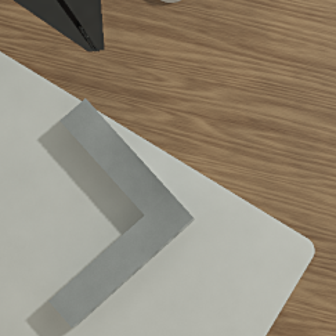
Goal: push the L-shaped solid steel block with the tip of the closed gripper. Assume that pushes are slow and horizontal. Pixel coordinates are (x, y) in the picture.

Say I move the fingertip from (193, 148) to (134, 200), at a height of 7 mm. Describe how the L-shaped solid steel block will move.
It slides along with almost no turn.
